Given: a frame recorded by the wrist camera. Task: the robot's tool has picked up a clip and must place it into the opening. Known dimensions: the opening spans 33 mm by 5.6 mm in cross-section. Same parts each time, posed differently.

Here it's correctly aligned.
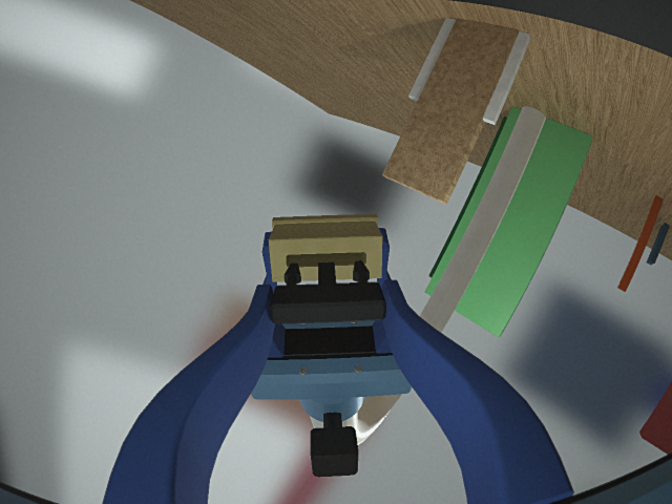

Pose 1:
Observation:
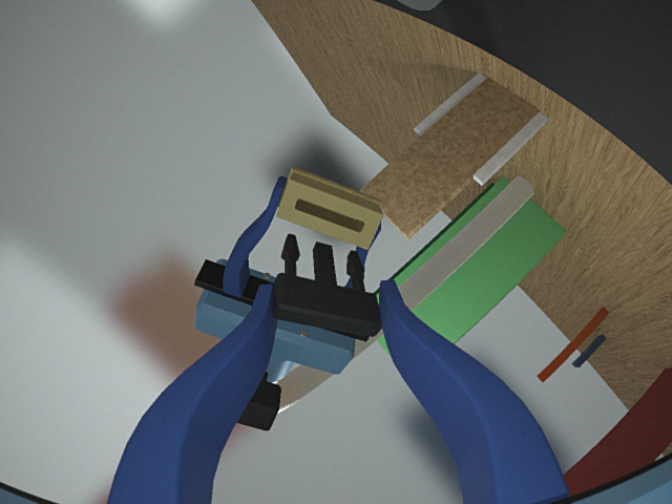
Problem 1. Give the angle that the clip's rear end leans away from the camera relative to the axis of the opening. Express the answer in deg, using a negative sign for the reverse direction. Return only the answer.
20

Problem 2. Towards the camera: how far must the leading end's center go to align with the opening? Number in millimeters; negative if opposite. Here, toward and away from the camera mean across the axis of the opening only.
3.2

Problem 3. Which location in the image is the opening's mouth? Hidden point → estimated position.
(330, 215)

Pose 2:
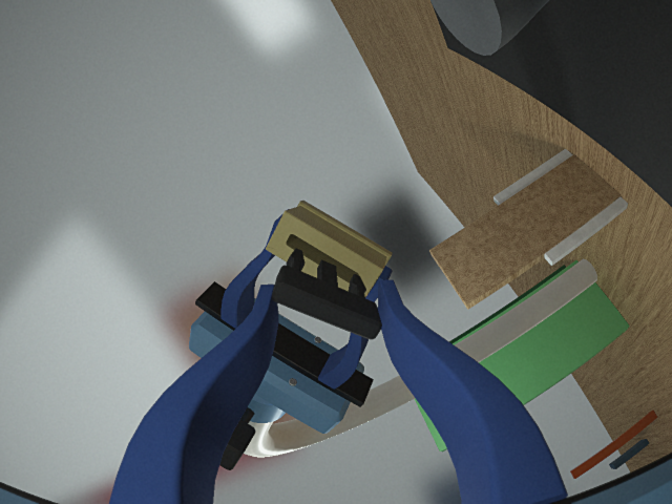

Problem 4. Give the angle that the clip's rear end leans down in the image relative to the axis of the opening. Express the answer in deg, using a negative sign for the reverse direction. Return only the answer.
8

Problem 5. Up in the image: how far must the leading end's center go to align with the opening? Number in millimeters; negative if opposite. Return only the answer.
1.7

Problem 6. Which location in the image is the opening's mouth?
(322, 259)

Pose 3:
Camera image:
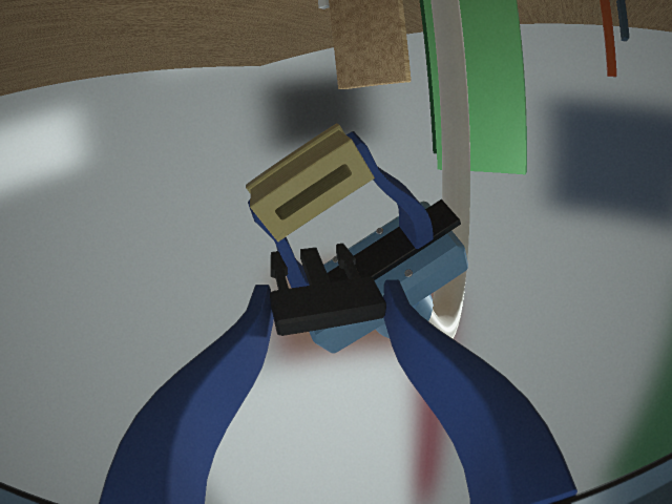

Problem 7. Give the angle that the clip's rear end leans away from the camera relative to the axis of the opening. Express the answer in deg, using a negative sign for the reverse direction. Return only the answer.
10

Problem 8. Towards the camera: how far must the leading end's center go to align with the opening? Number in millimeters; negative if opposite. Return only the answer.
17.9

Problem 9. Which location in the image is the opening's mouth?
(313, 192)

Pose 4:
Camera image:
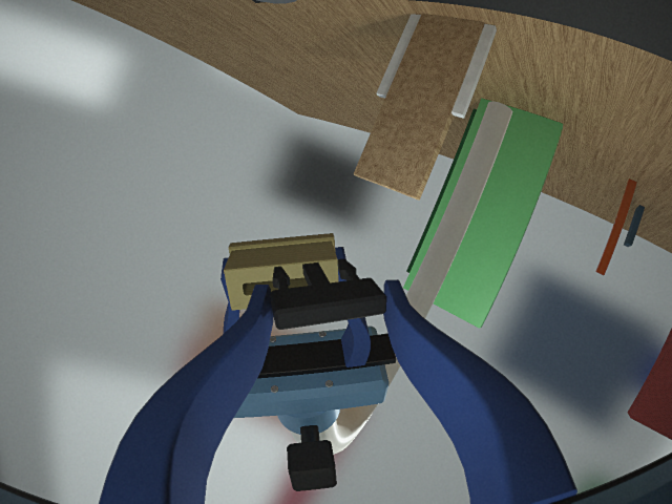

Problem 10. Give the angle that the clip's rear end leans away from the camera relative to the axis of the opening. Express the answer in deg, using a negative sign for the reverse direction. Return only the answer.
0

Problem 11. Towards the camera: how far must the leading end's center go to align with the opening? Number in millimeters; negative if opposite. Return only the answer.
-9.3

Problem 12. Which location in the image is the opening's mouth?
(282, 286)

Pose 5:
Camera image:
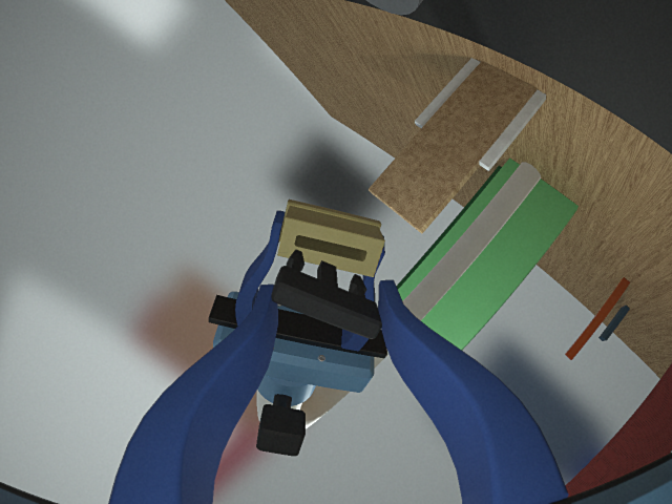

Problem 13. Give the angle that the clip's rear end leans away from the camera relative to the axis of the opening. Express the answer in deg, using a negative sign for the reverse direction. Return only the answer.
0

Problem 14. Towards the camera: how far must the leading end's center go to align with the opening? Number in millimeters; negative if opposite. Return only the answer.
-0.9

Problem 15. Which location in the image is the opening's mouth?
(331, 248)

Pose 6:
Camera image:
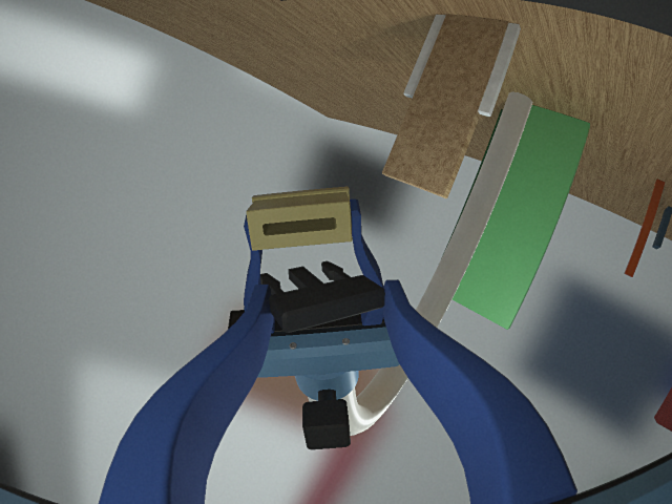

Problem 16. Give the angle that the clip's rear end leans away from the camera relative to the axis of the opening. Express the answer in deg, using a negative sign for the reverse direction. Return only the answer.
-7

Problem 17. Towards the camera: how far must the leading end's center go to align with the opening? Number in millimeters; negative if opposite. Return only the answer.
10.4

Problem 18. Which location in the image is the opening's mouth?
(299, 226)

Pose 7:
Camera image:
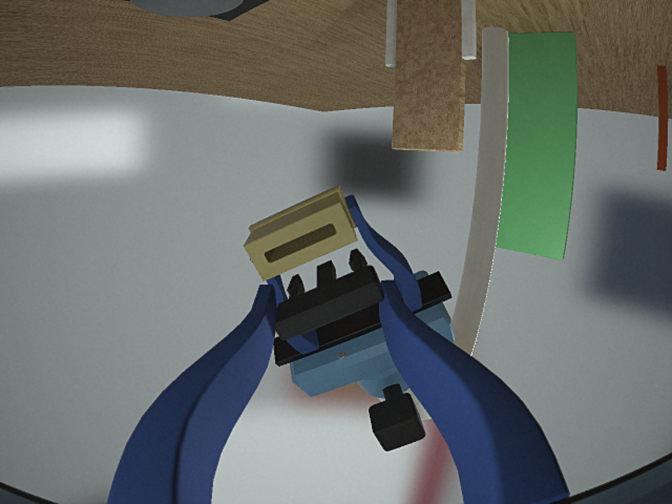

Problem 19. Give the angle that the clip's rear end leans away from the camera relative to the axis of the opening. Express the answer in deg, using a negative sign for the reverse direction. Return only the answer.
0

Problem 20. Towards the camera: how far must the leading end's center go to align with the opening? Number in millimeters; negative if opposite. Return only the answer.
3.2

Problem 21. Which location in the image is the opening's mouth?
(299, 243)
